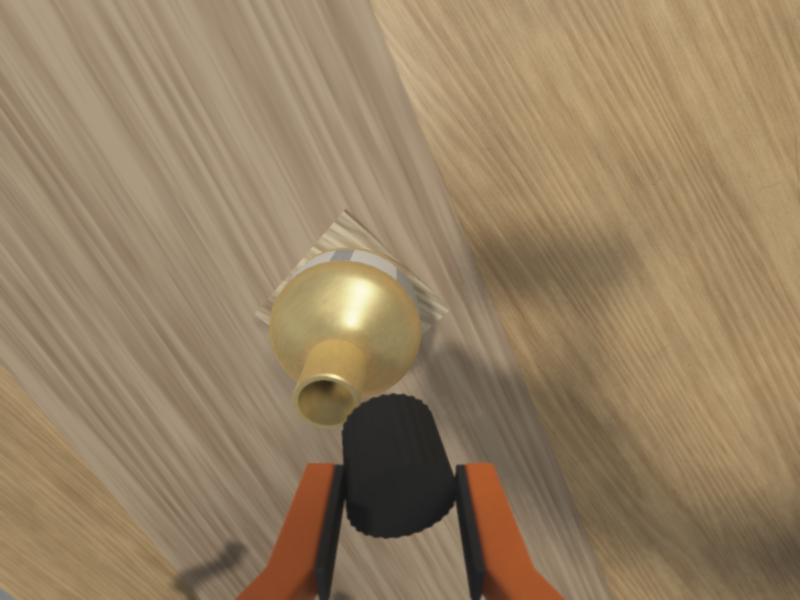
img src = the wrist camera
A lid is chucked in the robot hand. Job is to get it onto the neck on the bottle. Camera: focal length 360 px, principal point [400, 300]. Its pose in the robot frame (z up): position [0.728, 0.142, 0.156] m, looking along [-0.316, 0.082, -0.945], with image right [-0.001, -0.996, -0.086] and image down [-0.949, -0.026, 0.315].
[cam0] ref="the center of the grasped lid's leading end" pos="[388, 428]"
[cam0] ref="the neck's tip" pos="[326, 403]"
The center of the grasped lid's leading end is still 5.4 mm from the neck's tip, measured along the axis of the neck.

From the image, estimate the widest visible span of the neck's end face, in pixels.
69 px
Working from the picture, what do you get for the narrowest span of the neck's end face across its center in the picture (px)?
54 px
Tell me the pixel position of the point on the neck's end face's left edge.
[291, 398]
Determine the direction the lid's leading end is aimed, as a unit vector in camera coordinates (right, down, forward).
[-0.18, -0.46, 0.87]
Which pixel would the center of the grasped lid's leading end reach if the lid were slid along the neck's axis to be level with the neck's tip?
[388, 415]
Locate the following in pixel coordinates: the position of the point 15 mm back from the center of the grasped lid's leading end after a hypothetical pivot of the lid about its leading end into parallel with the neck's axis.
[386, 473]
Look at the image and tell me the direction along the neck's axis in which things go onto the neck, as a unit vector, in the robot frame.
[0.08, 0.09, -0.99]
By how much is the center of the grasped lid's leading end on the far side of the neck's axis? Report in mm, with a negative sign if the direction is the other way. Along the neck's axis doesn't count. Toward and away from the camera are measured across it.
1.2
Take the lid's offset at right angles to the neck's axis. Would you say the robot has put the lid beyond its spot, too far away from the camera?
Yes
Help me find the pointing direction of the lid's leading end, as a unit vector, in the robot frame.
[0.16, 0.27, -0.95]
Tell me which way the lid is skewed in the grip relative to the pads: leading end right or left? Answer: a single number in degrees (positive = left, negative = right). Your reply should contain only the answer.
11
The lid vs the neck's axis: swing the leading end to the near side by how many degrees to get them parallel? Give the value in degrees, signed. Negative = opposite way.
-3
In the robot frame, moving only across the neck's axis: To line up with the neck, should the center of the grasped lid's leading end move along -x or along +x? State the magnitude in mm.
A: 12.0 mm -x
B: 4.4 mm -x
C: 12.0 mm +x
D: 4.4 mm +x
D
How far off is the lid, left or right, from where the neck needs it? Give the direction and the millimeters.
18.5 mm right
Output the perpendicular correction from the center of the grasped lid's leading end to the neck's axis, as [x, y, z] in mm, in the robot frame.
[4.4, 17.9, 1.9]
